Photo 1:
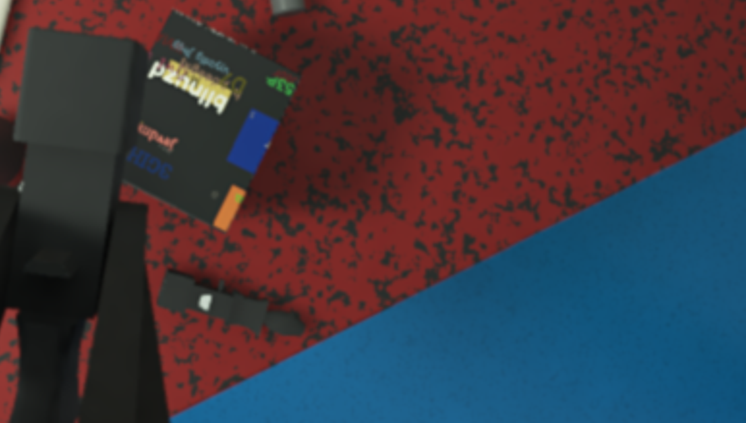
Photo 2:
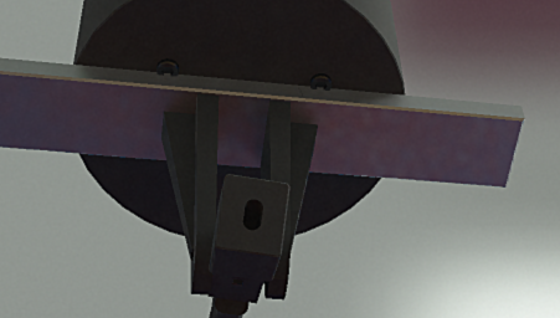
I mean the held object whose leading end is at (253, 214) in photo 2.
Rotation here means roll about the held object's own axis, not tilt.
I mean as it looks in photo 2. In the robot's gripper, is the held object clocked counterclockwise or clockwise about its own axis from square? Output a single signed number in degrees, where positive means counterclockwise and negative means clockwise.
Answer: -5
